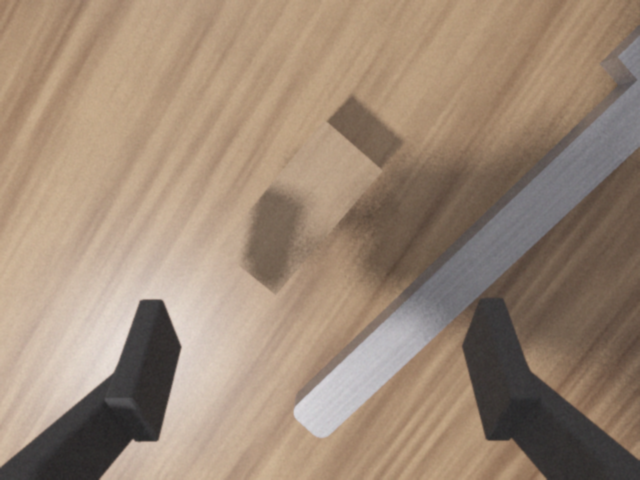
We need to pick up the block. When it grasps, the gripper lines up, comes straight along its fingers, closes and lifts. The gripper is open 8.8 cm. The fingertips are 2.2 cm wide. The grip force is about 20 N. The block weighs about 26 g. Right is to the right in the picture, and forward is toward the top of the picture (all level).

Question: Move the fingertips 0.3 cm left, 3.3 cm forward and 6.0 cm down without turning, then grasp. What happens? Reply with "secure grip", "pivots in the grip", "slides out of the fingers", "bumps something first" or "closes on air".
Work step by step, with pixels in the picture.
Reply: Open fingertips: (207, 198) and (419, 197)
Their height above the table: 1.0 cm
Way in: clear.
The fingers overlap it by 2.3 cm from their tips.
Width at the pads: 5.8 cm
Once gripped, the pads press on it head-on.
Weight: about 26 g
Center of mass: (300, 207)
The pads can hold that.
Answer: secure grip

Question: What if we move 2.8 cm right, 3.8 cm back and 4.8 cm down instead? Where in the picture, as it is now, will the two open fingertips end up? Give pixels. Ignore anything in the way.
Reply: (283, 370) and (494, 369)

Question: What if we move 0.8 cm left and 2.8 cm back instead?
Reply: (154, 410) and (440, 409)
